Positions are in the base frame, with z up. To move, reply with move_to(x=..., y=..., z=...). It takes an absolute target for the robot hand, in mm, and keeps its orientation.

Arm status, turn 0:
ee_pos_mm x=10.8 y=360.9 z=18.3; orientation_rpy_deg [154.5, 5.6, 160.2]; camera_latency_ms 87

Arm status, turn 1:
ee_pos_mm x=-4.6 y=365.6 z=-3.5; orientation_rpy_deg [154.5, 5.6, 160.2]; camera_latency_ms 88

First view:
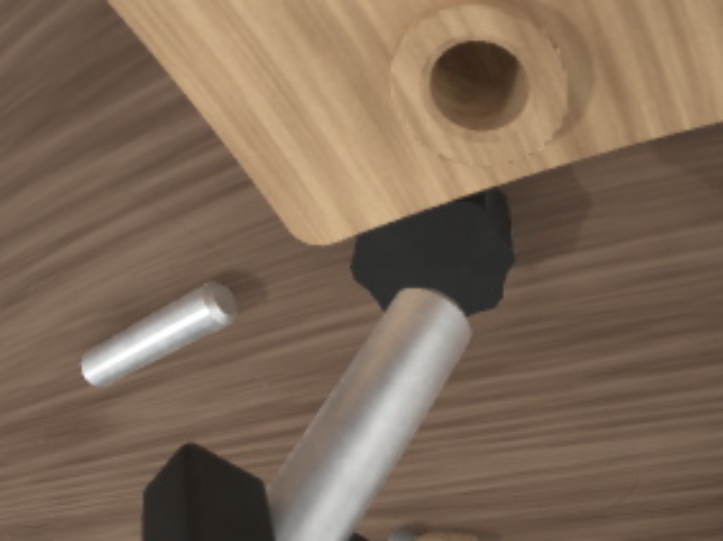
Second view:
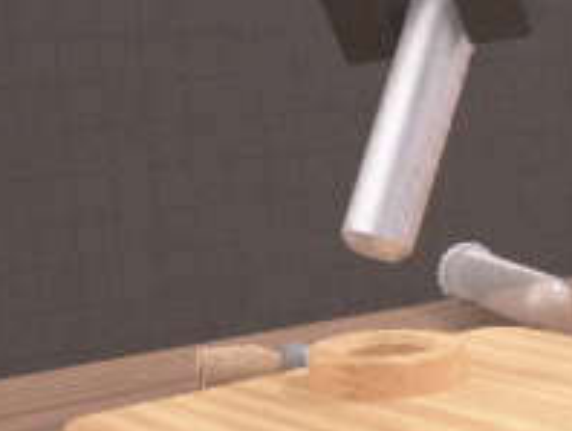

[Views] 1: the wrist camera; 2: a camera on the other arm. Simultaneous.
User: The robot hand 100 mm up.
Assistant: move_to(x=-4.6, y=365.6, z=96.5)
